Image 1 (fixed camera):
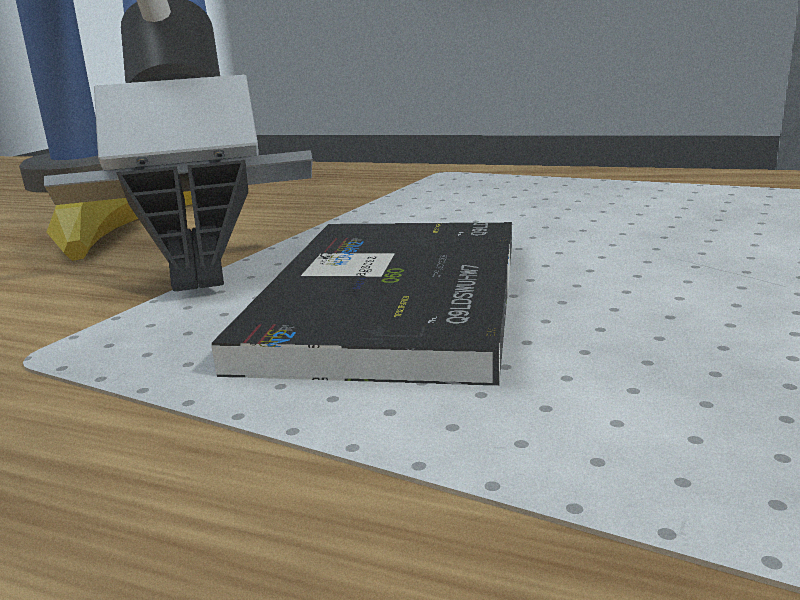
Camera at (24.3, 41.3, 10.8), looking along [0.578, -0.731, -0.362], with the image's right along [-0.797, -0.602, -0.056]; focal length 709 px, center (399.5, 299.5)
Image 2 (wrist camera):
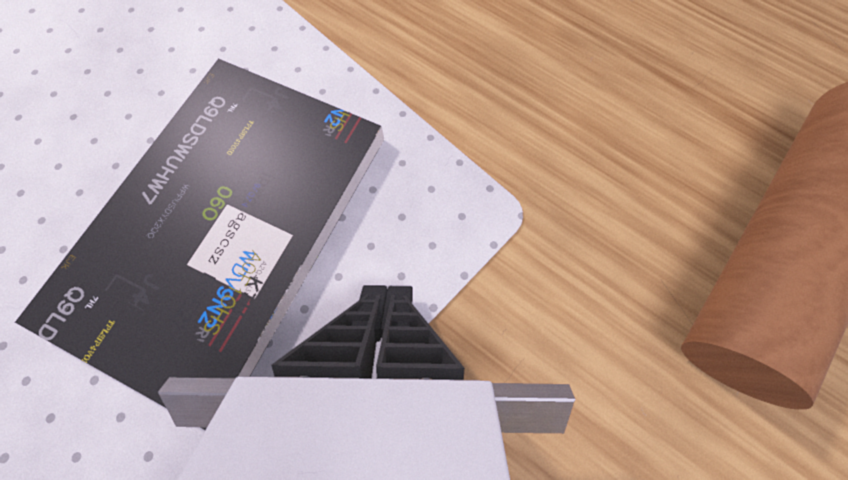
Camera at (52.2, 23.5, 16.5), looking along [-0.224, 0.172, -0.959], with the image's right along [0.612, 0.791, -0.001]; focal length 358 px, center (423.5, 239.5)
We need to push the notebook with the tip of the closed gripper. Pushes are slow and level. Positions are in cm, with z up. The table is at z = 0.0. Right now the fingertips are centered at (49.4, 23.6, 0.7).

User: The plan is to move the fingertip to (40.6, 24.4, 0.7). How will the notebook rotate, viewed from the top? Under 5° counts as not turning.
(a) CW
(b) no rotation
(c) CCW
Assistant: c
